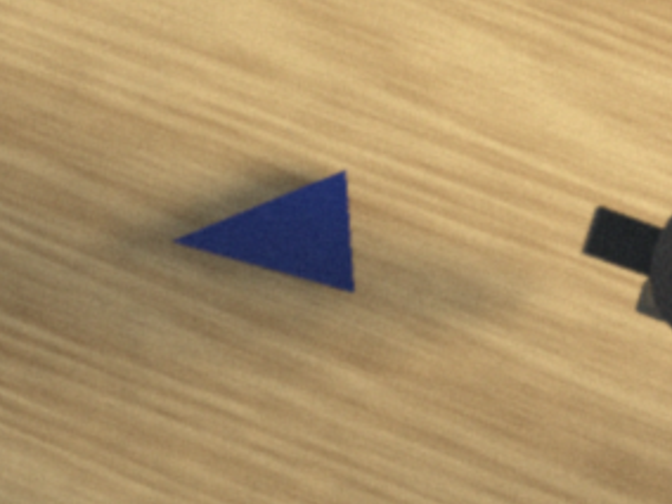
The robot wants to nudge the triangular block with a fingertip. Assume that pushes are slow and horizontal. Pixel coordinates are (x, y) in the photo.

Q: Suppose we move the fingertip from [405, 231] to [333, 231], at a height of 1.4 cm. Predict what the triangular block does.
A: It slides along with almost no turn.
